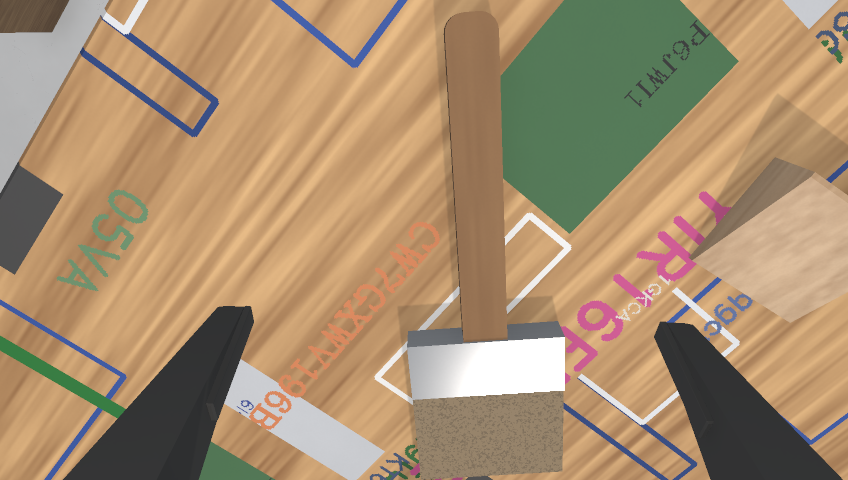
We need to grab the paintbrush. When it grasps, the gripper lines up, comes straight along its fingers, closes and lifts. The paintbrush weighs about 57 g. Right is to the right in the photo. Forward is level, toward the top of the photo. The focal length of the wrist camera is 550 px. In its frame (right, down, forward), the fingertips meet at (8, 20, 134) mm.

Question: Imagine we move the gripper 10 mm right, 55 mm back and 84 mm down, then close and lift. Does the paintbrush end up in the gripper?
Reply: Yes

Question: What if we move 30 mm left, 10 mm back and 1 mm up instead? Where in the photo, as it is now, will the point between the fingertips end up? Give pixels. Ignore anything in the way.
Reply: (335, 358)

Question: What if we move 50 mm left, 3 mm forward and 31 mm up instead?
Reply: (195, 388)
